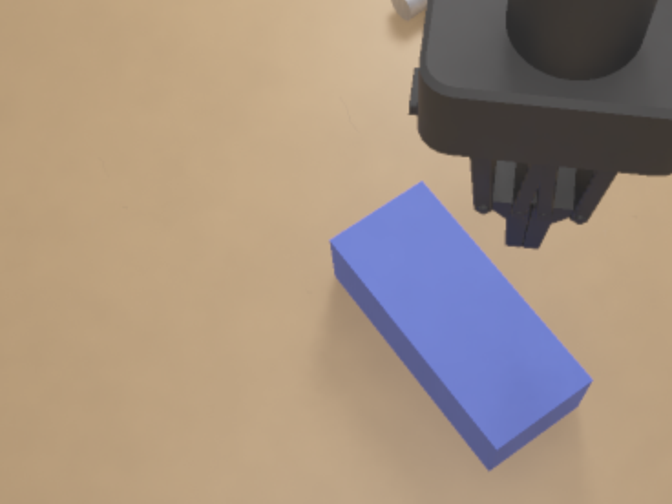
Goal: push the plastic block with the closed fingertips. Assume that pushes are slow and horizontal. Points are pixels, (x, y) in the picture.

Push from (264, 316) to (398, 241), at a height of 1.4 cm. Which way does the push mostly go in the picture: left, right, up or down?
right

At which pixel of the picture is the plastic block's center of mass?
(455, 324)

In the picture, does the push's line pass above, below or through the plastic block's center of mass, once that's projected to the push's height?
Above it

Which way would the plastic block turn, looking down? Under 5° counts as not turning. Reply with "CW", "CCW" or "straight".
CW
